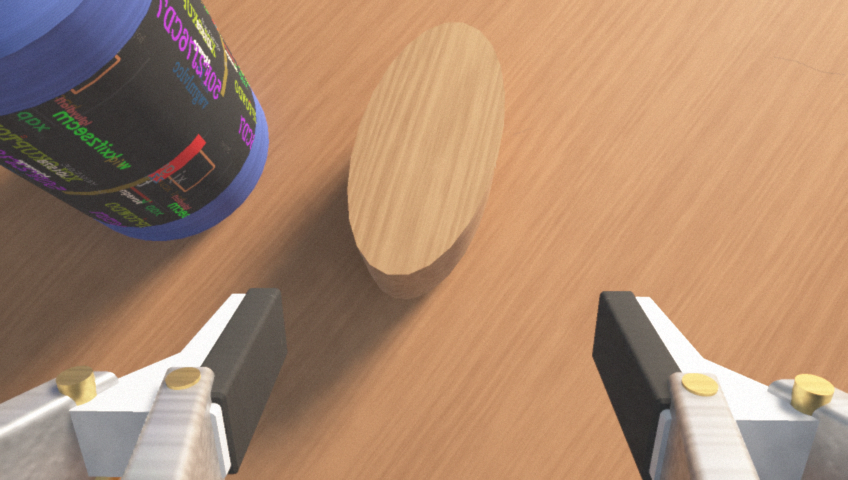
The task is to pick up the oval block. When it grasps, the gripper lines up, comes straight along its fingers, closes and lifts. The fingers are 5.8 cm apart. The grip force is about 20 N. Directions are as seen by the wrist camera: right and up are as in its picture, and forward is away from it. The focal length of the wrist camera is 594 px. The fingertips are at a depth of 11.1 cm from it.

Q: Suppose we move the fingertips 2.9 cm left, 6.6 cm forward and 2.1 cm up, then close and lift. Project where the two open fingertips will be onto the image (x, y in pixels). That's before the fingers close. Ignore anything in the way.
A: (239, 219) and (433, 220)

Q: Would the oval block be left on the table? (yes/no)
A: yes

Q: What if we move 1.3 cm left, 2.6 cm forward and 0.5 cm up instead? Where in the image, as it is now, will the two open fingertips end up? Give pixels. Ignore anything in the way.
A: (256, 284) and (507, 286)

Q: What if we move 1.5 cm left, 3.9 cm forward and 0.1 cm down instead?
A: (263, 303) and (491, 305)

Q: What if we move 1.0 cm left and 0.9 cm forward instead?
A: (247, 315) and (534, 318)

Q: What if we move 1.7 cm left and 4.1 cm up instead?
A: (192, 102) and (501, 102)

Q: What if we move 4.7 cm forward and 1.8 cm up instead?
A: (325, 230) and (544, 231)

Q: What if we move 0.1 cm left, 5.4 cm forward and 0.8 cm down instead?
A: (326, 321) and (534, 323)
